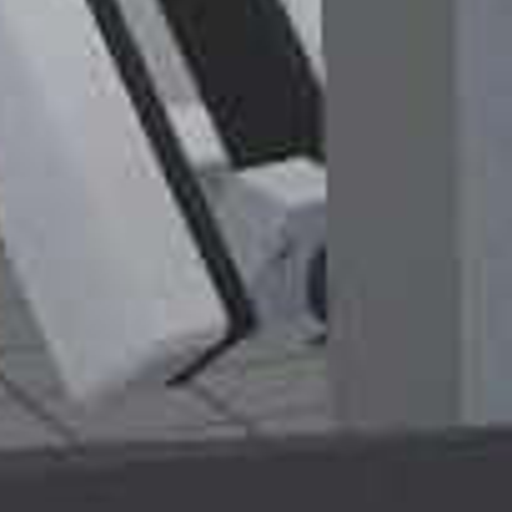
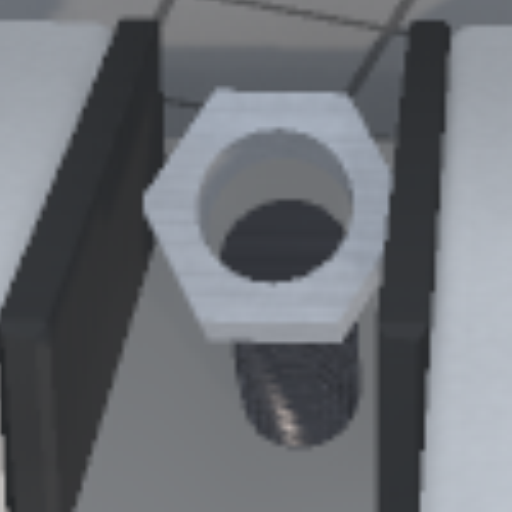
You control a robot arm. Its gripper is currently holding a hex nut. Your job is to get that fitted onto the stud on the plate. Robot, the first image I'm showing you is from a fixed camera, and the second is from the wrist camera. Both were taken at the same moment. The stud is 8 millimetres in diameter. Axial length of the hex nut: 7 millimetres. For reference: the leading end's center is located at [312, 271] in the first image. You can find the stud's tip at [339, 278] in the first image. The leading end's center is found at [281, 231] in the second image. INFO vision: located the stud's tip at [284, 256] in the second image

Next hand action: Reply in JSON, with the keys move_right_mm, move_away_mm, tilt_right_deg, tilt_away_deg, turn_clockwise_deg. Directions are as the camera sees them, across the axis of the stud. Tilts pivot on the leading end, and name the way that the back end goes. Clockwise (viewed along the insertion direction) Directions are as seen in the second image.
{"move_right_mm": 0.0, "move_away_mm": -0.1, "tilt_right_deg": 1, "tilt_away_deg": 14, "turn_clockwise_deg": 0}
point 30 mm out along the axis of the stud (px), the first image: [102, 212]
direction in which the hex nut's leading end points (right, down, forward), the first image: [0.64, 0.37, -0.68]
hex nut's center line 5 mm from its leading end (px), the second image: [276, 212]
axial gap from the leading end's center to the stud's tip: 3.2 mm
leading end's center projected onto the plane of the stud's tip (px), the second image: [284, 255]
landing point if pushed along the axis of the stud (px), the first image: [339, 279]
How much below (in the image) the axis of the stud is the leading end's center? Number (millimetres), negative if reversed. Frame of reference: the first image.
0.1
